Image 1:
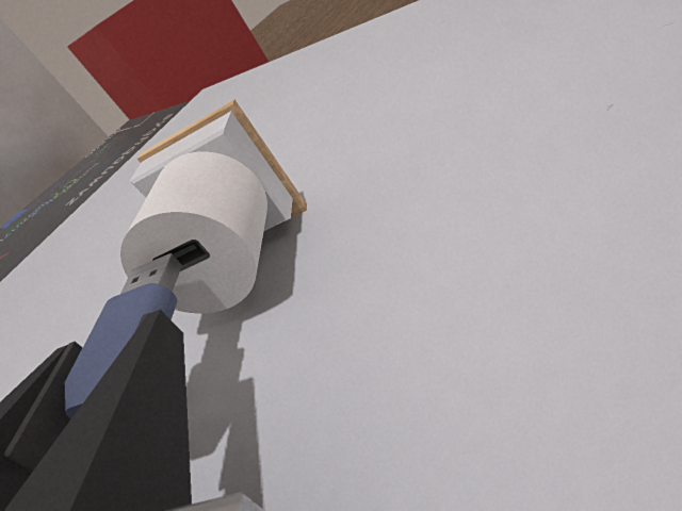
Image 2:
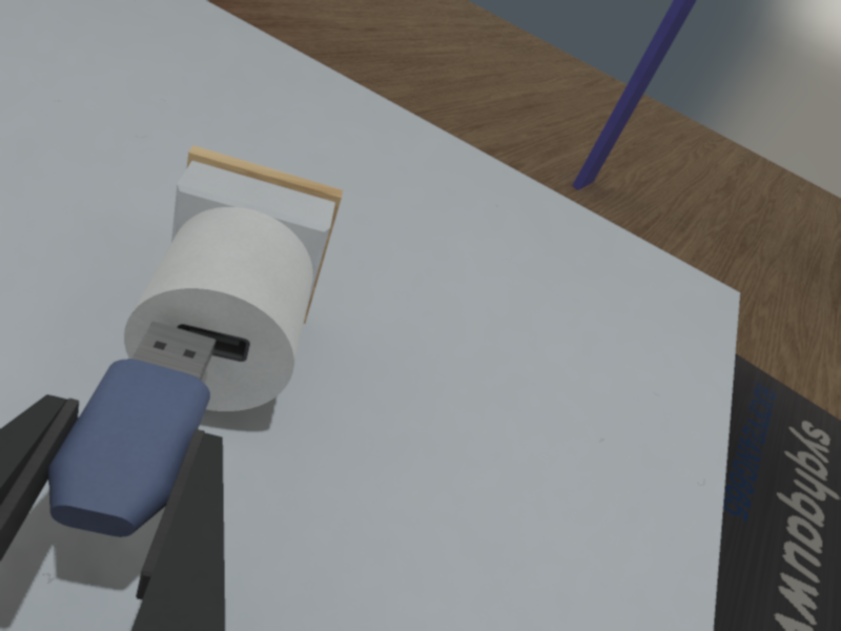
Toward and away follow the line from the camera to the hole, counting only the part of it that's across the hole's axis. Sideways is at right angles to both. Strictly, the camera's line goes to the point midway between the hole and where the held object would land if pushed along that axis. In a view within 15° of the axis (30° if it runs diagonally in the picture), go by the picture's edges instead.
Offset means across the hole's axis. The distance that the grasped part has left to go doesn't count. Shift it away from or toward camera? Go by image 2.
Away

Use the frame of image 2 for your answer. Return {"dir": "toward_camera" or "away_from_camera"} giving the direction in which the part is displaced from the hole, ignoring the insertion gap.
{"dir": "toward_camera"}

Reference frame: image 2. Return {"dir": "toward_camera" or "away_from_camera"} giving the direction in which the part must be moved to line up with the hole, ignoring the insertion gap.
{"dir": "away_from_camera"}

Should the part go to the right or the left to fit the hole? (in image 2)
It should go to the right.

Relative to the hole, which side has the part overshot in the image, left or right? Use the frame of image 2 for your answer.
Left

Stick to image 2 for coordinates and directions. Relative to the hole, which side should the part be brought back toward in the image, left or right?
Right

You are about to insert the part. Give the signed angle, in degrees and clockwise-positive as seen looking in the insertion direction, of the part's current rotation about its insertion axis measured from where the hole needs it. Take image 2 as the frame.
+2.9°

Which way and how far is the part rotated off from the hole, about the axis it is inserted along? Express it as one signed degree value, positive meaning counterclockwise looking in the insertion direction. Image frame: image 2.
-2.9°

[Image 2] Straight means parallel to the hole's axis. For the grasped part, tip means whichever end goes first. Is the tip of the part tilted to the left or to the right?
The tip is tilted to the right.

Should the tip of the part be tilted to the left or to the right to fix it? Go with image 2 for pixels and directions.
The tip should be tilted to the left.

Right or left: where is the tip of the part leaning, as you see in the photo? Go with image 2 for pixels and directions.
right
